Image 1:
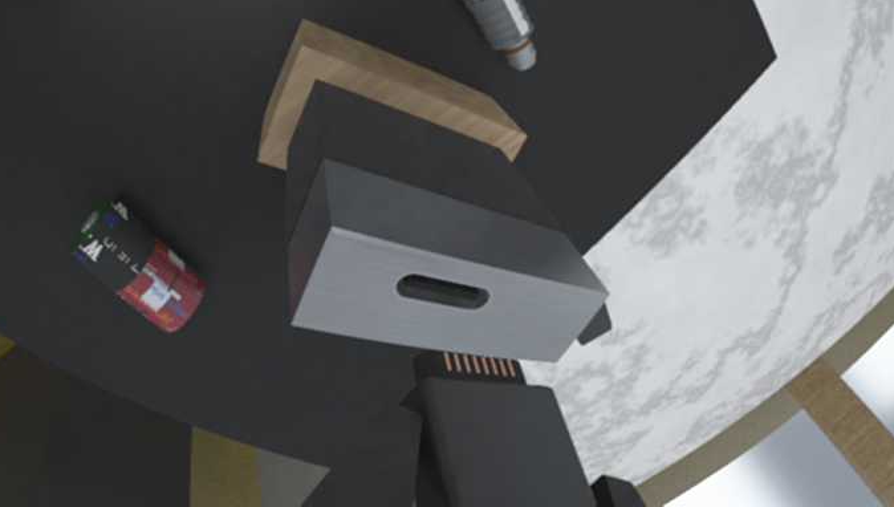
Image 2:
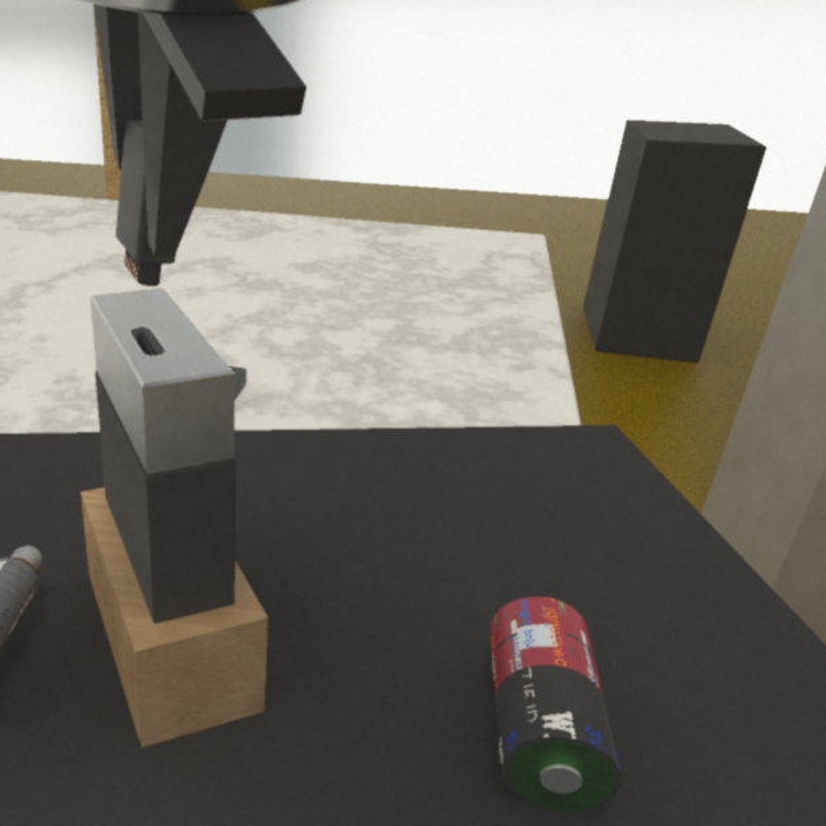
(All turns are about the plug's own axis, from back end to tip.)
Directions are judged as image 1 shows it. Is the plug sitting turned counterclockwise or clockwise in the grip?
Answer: Clockwise
